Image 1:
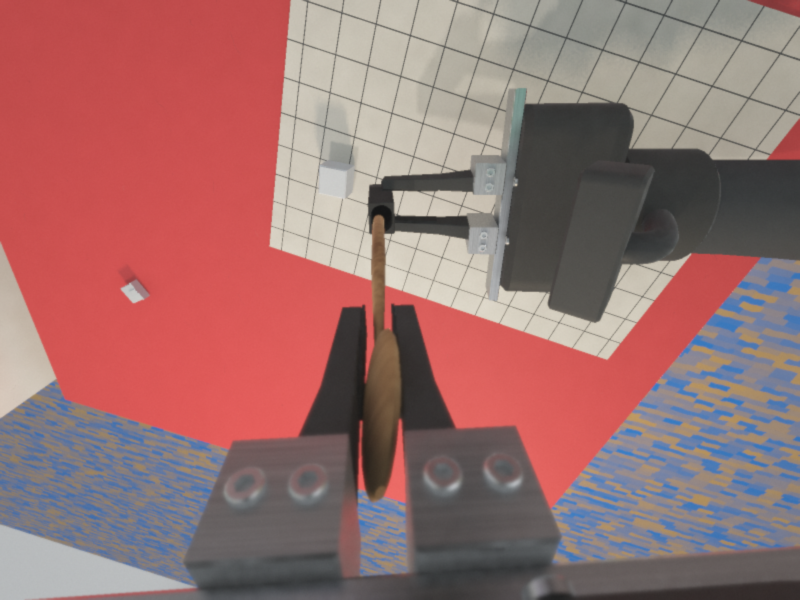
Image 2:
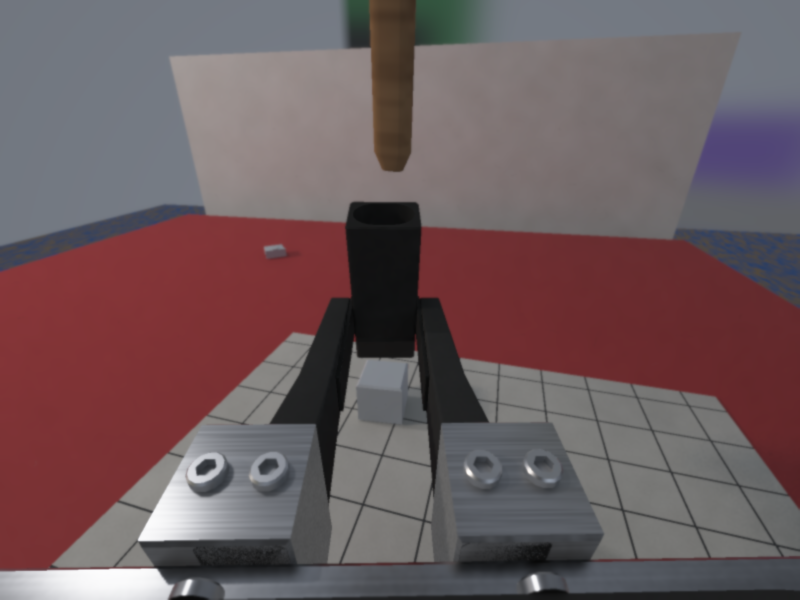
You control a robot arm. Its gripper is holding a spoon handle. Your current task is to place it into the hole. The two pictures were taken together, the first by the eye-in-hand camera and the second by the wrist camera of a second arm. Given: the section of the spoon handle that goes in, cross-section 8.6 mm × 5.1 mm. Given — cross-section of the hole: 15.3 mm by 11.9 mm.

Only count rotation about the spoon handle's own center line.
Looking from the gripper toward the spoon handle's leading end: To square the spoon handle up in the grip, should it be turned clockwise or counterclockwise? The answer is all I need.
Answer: counterclockwise
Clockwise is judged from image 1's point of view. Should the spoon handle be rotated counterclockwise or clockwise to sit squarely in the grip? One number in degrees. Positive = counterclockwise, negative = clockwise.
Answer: +15
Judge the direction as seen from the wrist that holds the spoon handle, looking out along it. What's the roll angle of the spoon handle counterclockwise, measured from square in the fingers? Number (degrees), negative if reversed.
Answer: -15
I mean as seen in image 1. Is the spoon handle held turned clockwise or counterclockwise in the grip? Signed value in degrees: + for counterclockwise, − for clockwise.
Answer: -15
